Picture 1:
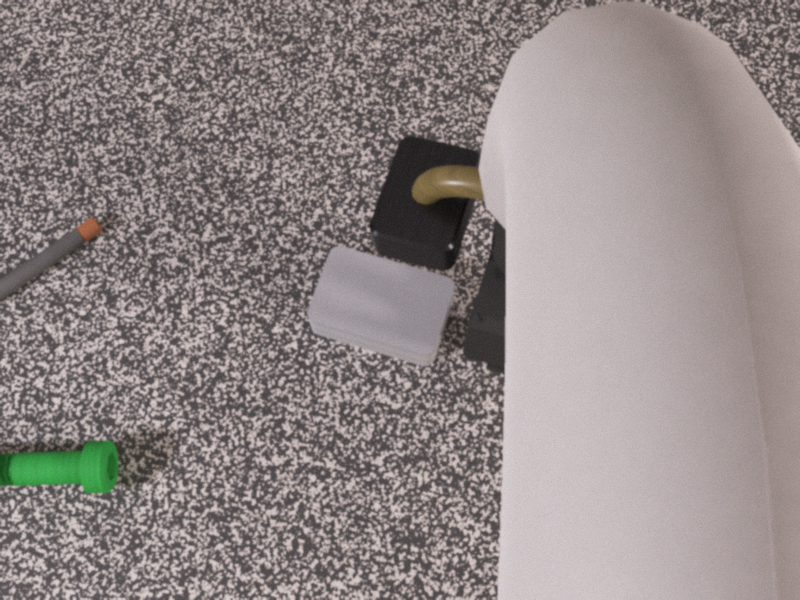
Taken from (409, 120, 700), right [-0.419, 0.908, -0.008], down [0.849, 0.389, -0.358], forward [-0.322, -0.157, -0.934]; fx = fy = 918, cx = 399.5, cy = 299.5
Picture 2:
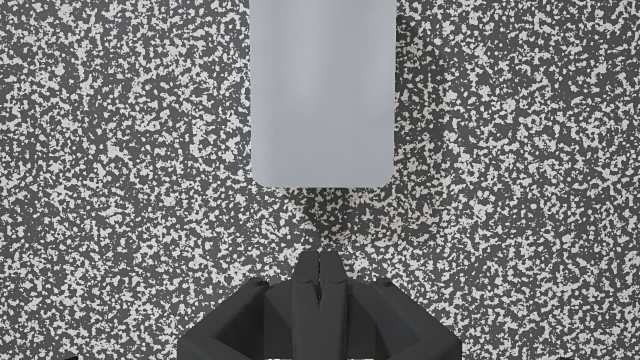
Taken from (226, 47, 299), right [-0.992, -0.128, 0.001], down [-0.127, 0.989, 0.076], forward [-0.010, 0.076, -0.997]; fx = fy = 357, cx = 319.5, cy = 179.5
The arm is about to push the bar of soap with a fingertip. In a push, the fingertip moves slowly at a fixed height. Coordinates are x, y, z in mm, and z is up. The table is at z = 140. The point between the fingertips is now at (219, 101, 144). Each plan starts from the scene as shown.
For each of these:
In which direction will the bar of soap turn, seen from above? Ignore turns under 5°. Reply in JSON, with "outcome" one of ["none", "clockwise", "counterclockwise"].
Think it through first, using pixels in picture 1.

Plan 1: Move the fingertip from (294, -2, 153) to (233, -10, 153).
Center of mass: (381, 305)
Path: (305, 382) to (337, 293)
Looking along the push, its line passes 29 mm left of the center of mass.
Pushing on the left turns it clockwise.
Answer: {"outcome": "clockwise"}

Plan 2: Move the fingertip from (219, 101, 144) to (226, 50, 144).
Center of mass: (381, 305)
Path: (504, 347) to (428, 325)
Looking along the push, its line passes 1 mm left of the center of mass.
That leaves almost no lever to turn it.
Answer: {"outcome": "none"}

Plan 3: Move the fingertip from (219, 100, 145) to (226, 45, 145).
Center of mass: (381, 305)
Path: (504, 346) to (420, 321)
The line of the push goes through the center of mass.
That leaves almost no lever to turn it.
Answer: {"outcome": "none"}
